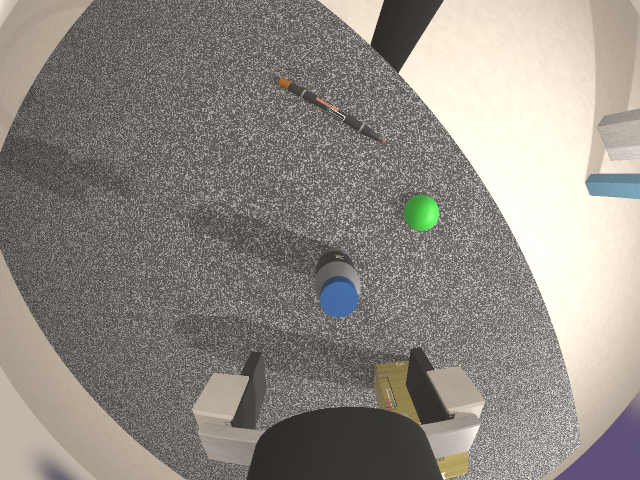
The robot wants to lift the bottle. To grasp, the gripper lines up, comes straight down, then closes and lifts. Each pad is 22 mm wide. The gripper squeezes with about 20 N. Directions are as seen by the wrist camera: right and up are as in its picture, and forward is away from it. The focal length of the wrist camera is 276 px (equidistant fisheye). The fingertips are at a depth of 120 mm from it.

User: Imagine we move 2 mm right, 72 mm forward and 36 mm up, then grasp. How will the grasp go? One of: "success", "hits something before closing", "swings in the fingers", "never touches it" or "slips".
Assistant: never touches it
